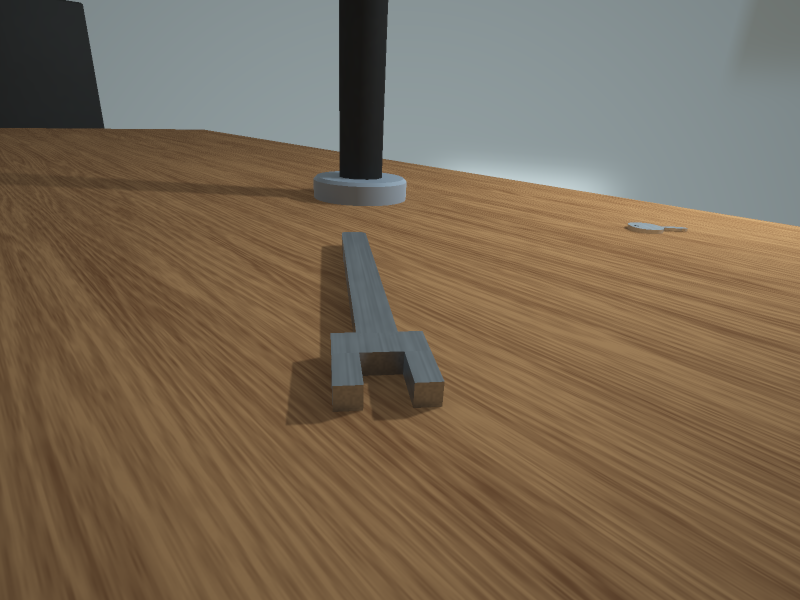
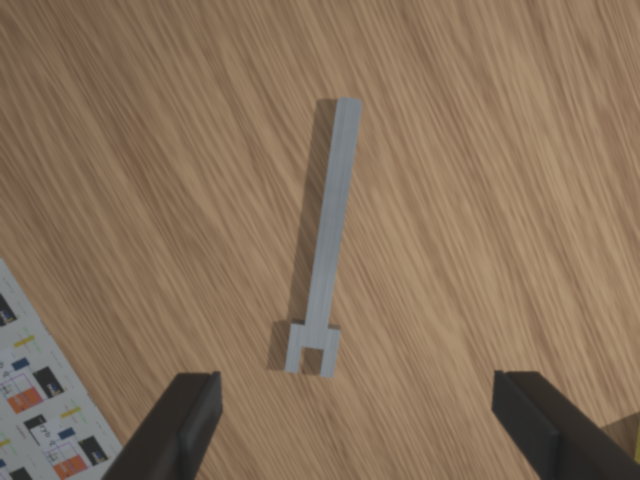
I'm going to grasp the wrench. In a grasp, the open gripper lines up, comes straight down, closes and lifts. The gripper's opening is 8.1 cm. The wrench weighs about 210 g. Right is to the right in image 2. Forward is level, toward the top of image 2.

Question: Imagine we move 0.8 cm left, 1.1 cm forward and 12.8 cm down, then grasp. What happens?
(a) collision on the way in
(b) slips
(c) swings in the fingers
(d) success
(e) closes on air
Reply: e

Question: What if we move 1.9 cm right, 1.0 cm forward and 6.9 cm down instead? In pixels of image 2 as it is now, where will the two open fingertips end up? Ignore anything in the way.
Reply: (297, 290) and (468, 289)

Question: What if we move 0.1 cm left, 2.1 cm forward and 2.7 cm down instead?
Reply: (235, 296) and (459, 295)

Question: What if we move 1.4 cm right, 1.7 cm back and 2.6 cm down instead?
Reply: (280, 392) and (495, 391)

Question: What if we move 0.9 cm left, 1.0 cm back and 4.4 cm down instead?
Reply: (228, 353) and (421, 352)

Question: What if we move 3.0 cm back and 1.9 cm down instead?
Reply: (239, 437) and (462, 436)

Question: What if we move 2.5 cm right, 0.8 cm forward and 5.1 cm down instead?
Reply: (310, 306) and (498, 305)

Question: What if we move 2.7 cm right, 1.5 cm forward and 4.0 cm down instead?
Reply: (314, 300) and (519, 298)
